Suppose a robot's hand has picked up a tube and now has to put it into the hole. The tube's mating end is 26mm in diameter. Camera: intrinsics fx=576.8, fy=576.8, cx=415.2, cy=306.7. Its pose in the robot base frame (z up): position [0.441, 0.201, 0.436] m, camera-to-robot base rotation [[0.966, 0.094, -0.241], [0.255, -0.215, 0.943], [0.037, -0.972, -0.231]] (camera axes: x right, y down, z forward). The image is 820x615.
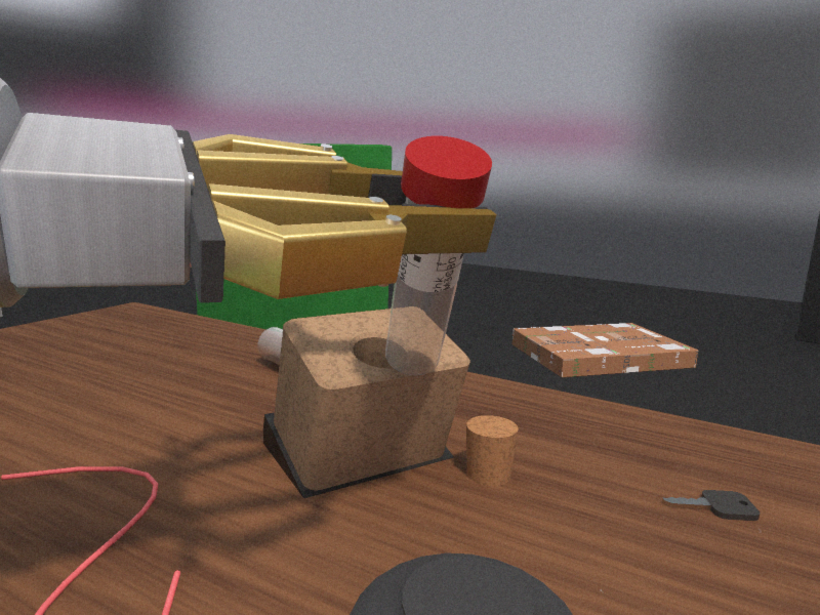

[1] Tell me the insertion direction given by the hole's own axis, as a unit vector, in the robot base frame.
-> [-0.22, 0.21, -0.95]

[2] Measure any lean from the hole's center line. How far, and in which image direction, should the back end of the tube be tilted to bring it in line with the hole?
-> 2° to the right

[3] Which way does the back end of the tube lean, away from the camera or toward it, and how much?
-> Toward the camera, 14 degrees.

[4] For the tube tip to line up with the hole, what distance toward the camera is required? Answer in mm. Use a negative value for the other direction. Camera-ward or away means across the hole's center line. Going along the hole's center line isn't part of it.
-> -8.6

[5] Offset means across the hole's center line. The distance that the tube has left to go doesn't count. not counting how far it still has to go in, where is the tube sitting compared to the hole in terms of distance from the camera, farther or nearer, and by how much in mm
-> nearer, 8.6 mm

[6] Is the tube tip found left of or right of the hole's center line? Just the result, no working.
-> Right

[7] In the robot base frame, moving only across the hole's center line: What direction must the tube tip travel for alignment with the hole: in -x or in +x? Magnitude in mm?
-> -x, 16.2 mm

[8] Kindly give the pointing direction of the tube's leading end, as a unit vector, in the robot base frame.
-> [-0.22, 0.44, -0.87]
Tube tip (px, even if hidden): (412, 355)
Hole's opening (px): (381, 349)
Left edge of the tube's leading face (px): (388, 351)
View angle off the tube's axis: 43°
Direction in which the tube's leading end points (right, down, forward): [-0.13, 0.74, 0.67]
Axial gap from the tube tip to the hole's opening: 5.6 mm
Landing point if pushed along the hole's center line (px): (410, 365)
